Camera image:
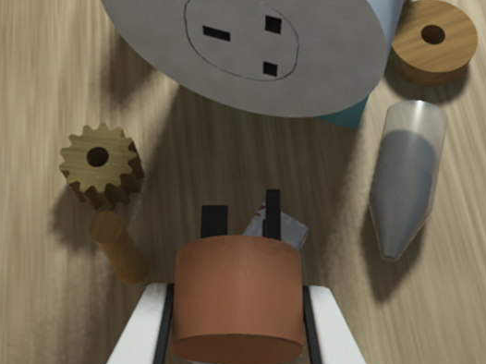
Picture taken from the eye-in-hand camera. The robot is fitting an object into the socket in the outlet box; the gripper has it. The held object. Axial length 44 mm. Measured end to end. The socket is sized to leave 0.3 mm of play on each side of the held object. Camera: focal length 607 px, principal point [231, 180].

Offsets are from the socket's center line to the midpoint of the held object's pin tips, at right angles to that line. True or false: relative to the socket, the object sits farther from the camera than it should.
True

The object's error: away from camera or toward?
Away from the camera.

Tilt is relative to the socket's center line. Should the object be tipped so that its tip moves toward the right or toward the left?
Its tip should move toward the right.

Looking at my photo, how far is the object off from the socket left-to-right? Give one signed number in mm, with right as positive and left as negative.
+17.1 mm

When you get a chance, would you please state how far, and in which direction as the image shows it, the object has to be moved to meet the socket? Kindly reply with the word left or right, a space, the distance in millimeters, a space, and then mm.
left 17.1 mm

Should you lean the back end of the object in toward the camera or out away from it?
away

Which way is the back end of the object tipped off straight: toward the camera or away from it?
The back end is tipped toward the camera.
